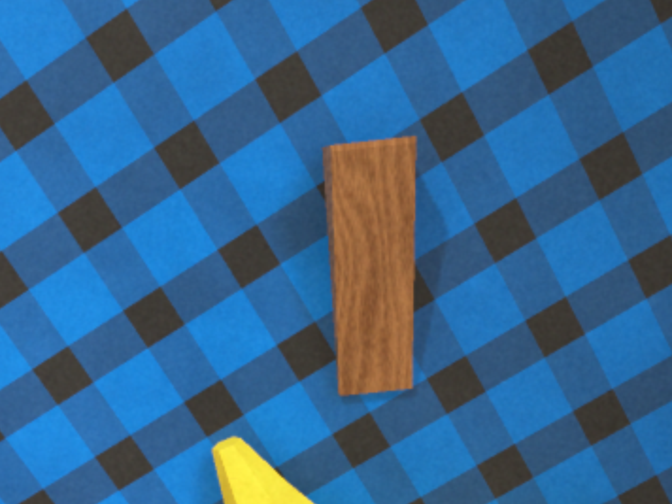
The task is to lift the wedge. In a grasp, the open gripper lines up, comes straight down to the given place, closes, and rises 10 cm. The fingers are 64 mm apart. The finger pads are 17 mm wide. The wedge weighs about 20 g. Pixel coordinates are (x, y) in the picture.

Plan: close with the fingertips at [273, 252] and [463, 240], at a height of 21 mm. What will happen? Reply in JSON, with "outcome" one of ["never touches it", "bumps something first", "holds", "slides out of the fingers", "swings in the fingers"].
{"outcome": "never touches it"}
